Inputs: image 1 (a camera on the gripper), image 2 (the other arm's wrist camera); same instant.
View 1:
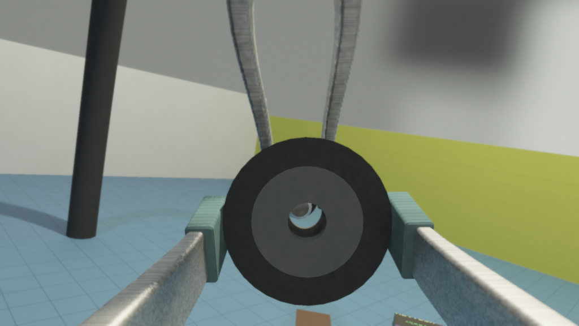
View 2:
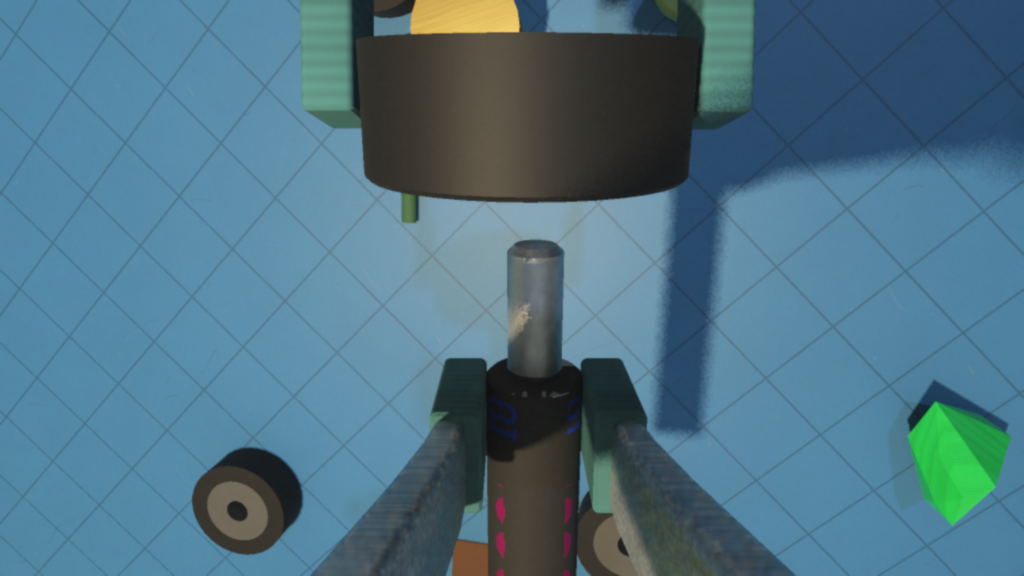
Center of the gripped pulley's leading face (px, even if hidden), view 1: (305, 211)
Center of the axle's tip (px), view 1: (299, 207)
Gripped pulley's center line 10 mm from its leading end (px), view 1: (306, 216)
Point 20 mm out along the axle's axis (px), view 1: (300, 217)
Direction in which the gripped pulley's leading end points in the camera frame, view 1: [0.01, -0.04, 1.00]
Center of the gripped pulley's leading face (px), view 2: (525, 175)
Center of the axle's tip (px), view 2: (535, 244)
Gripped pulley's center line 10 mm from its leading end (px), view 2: (526, 108)
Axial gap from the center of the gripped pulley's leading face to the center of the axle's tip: 11 mm
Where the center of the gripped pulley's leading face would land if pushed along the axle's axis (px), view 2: (525, 245)
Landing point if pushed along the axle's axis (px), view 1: (303, 206)
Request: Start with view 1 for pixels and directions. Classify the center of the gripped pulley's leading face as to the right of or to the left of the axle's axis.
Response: Right
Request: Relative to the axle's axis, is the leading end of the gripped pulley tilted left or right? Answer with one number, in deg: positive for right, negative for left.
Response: 0
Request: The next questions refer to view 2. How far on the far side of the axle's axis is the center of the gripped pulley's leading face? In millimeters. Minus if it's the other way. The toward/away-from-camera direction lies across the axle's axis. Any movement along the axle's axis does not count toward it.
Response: 0
